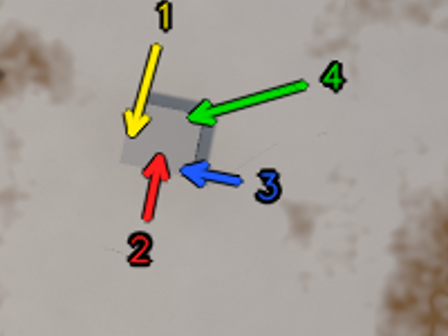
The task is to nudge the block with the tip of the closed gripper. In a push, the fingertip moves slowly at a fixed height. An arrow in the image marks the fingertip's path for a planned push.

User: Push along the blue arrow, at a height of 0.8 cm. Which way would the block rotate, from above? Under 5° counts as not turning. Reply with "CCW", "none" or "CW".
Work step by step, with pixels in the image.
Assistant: The push goes from [237, 181] to [185, 170].
In the image, it goes mostly left.
The center of mass is at [163, 138].
The push's line passes below the center of mass.
Pushing left, below the center of mass, turns it clockwise.
Answer: CW
